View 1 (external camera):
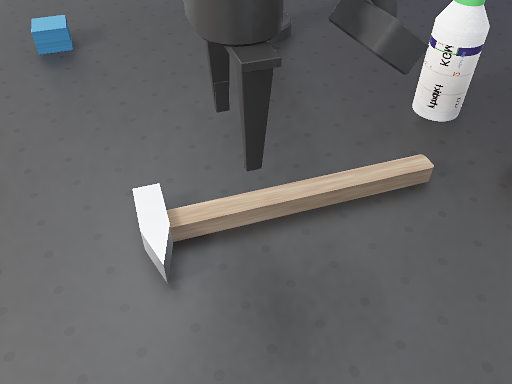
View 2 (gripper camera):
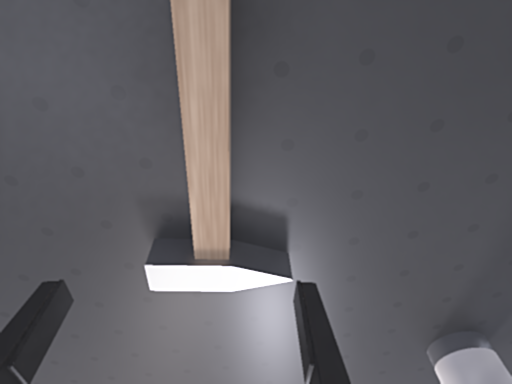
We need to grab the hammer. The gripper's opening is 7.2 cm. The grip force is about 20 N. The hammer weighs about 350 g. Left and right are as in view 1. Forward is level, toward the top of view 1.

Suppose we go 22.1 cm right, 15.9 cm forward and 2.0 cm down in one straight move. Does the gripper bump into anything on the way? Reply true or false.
true
